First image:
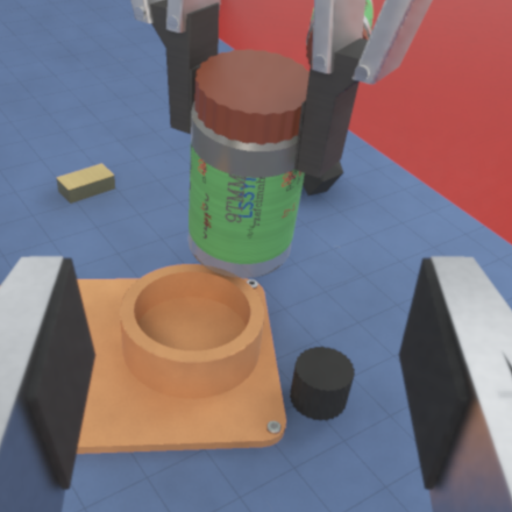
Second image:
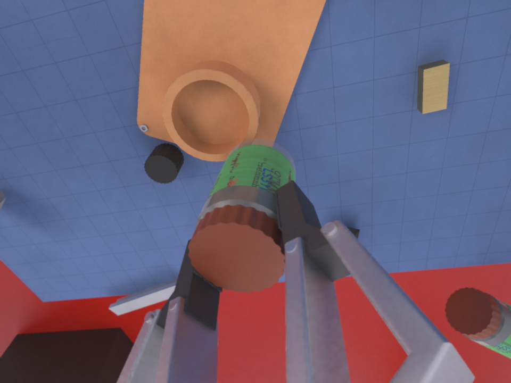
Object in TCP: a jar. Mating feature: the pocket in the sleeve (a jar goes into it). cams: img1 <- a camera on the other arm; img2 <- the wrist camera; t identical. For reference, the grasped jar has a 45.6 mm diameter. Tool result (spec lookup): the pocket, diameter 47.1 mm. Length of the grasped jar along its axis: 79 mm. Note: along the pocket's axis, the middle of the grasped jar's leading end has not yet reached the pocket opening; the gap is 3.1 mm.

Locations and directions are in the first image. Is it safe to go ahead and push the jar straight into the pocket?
Not yet. Swing the jar's tail end 5° away from the viewer, pivoting on its leading end. Shift the jar 1.82 cm to the left and 4.05 cm toward the viewer. Then push it straight in.
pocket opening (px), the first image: (192, 309)
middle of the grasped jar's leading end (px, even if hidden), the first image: (239, 244)
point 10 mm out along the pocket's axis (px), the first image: (193, 290)
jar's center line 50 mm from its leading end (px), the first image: (249, 149)
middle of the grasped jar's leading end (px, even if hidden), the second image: (260, 169)
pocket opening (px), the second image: (210, 119)
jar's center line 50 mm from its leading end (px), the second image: (247, 218)
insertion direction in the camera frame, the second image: [0.06, -0.58, 0.81]
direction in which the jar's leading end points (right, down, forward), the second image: [0.15, -0.56, 0.82]
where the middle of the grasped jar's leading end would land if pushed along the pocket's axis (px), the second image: (260, 167)
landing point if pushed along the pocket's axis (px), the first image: (238, 249)
